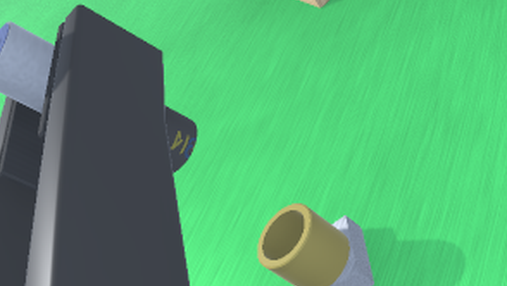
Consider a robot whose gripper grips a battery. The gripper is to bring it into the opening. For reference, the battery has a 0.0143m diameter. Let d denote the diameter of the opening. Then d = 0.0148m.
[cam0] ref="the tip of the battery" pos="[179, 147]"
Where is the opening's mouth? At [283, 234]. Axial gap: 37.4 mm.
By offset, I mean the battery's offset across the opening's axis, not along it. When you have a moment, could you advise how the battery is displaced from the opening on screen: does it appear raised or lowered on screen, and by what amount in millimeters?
Raised, 3.0 mm
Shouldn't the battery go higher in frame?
No
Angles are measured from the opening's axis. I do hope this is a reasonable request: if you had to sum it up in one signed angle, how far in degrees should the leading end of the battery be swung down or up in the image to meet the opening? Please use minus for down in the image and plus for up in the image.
-7°
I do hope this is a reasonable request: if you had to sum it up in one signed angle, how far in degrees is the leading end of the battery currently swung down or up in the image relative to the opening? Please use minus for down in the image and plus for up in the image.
+7°
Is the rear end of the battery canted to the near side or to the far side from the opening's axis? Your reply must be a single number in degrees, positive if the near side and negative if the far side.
6
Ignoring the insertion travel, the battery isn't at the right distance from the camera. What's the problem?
It's too far from the camera.
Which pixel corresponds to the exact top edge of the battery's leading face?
[193, 120]
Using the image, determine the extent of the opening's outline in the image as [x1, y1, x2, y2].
[262, 209, 304, 260]
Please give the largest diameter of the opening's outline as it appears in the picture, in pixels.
57 px
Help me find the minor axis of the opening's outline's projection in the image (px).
32 px
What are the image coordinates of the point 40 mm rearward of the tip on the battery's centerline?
[33, 71]
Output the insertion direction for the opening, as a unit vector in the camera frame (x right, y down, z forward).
[0.74, 0.56, 0.37]
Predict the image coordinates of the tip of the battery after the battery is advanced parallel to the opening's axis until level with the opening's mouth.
[285, 222]
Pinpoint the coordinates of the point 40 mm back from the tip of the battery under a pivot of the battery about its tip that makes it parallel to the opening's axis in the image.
[42, 49]
